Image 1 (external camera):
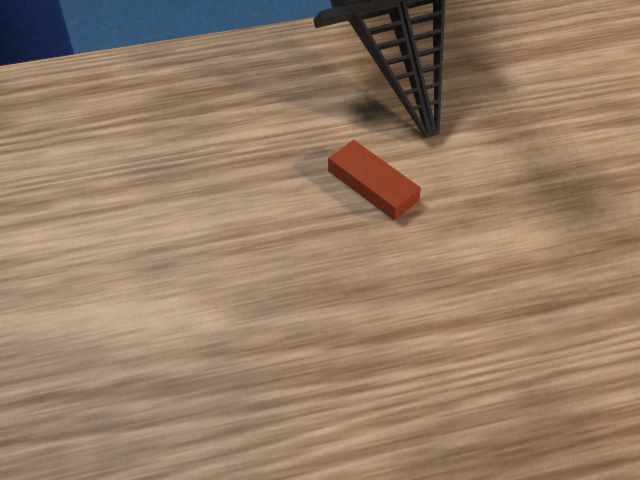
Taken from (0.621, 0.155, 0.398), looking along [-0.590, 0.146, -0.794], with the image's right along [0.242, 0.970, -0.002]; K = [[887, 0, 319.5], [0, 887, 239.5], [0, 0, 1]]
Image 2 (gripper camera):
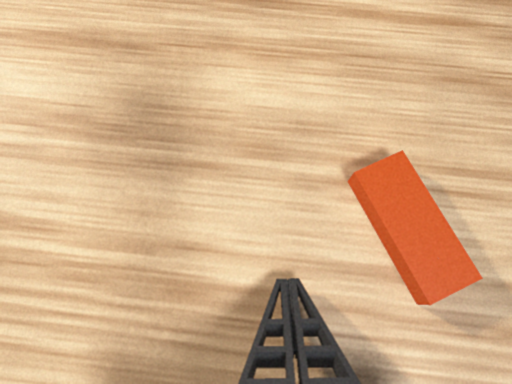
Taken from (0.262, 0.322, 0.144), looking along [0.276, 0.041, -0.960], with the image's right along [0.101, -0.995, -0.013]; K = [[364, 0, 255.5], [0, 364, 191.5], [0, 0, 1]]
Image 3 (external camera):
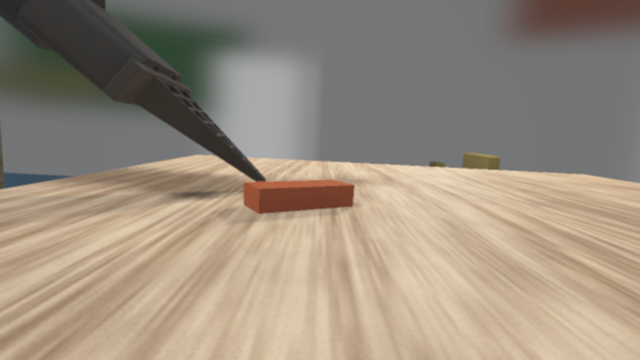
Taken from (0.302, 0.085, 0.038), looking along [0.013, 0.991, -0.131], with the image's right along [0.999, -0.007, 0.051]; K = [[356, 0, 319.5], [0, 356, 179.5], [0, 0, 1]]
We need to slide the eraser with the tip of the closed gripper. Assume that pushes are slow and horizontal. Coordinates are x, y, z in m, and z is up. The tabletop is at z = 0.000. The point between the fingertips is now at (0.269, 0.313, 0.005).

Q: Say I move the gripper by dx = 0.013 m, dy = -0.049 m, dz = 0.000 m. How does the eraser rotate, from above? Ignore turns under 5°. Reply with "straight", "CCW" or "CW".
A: CCW

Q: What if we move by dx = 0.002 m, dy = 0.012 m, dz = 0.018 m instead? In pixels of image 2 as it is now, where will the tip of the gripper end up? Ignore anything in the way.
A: (255, 270)

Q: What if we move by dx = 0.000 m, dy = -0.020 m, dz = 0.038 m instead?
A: (370, 284)

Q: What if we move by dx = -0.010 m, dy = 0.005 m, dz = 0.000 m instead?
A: (270, 309)
